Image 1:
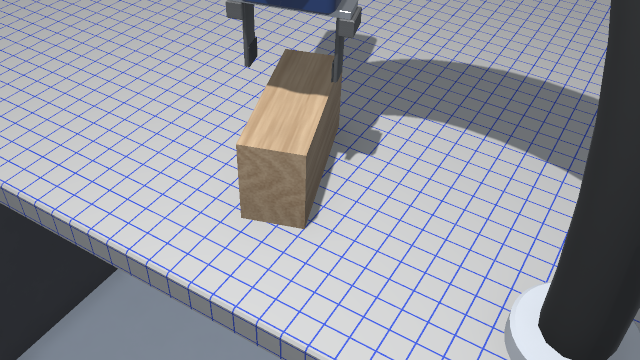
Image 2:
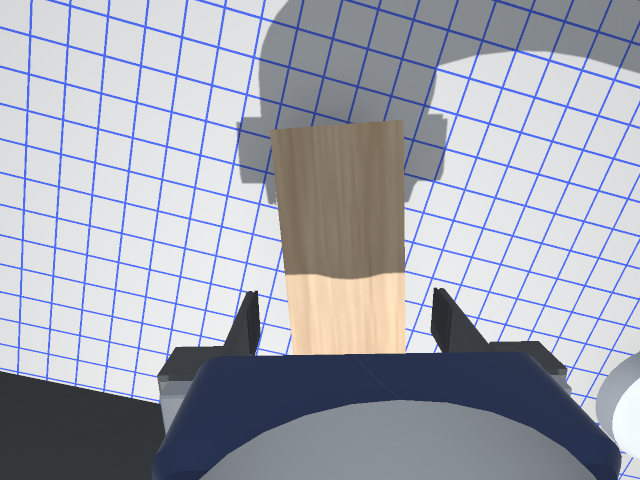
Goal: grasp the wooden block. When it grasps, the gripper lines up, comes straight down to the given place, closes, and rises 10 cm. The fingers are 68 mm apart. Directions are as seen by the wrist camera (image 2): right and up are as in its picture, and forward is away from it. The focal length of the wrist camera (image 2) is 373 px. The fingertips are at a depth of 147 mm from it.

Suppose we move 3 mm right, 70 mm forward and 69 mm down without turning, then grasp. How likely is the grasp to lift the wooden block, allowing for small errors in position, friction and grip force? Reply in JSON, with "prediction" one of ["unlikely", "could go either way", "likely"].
{"prediction": "unlikely"}

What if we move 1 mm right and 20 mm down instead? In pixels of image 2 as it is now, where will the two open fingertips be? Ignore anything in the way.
(262, 363) and (435, 360)

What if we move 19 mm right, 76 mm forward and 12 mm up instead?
(311, 268) and (425, 266)

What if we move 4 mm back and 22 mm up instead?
(257, 258) and (435, 255)

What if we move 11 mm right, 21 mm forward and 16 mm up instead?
(291, 267) and (442, 265)
